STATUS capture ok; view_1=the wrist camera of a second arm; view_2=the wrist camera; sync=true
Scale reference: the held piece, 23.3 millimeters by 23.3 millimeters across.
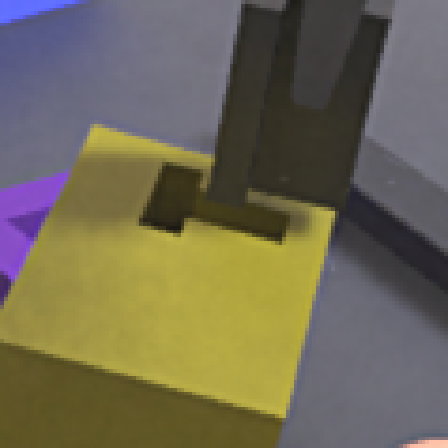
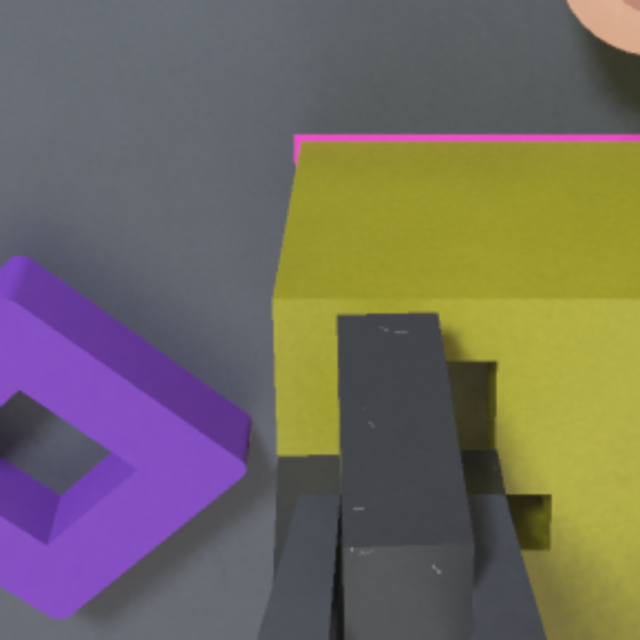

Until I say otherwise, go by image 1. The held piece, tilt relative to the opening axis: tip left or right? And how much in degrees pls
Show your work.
Tip at [282, 182]
10 mm back along its center line: [293, 132]
If it were straight, that would be at [295, 131]
The difference has a component of 2.2 px left
At about 5.87 px/mm, that's 2.2 / 5.87 = 0.4 mm
Its rear end leans asin(0.4 / 10) = 2° that way, so its tip points right
Answer: Right, 2 degrees
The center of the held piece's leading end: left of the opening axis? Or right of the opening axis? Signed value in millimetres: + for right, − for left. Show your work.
Tip at [282, 182], opening at [219, 210]
Gap along the axis ≈ 5.3 mm
Pushed straight in, it lands at [275, 208]
Its miss has a component of 53.7 px right
Scale that way ≈ 5.76 px/mm
Offset = 53.7 / 5.76 = 9.3 mm
Answer: +9.3
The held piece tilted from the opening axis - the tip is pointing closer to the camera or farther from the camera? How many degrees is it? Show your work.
If it were straight, the held piece would be seen about 62° from end-on
It's seen about 59° from end-on
Its rear end leans 62 - 59 = 3° closer to the camera, so its tip points farther from the camera
Answer: Farther, 3 degrees
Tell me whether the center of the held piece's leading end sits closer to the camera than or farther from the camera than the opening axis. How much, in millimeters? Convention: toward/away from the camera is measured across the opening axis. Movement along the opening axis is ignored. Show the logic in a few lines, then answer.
Image 1: tip at [282, 182], opening at [219, 210]
Image 2: tip at [387, 411], opening at [443, 458]
Let g be the gap along the axis, d the offset away from image 1's camera, and s the offset to the right in image 1
s ≈ 9.3 mm
In image 1 it looks 7.4 mm out along the axis: 0.87 g + 0.48 d - 0.01 s = 7.4
In image 2 it looks -5.6 mm across the axis (right is positive): -1.0 d + 0.02 s = -5.6
Solving: g = 5.4 mm, d = 5.8 mm
Answer: Farther, 5.8 mm
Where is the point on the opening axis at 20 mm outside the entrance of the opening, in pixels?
[244, 107]
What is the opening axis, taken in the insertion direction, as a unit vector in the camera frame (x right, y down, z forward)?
[-0.23, 0.78, 0.58]
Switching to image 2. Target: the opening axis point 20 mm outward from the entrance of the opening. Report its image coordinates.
[449, 572]
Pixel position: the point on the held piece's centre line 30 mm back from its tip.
[403, 605]
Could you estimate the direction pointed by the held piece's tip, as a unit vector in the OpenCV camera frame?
[-0.05, -0.37, 0.93]
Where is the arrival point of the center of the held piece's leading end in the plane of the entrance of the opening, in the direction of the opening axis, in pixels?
[388, 385]
